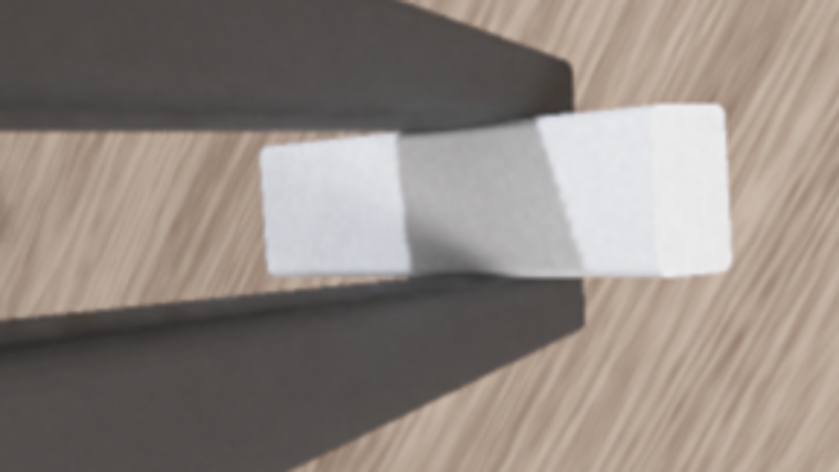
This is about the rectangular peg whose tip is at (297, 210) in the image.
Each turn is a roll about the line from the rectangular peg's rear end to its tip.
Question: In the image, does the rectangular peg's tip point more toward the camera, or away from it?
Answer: Away
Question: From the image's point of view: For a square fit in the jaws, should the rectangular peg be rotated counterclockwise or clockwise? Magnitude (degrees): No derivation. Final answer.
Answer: Clockwise, 0.2 degrees
